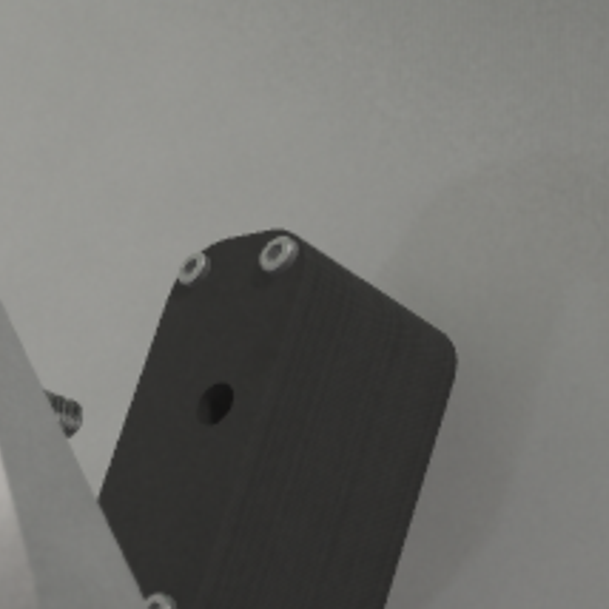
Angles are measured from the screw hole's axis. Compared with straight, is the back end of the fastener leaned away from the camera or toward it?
Toward the camera
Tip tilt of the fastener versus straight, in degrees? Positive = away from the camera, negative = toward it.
+11°
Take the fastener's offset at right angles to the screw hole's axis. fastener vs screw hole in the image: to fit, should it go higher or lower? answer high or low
high
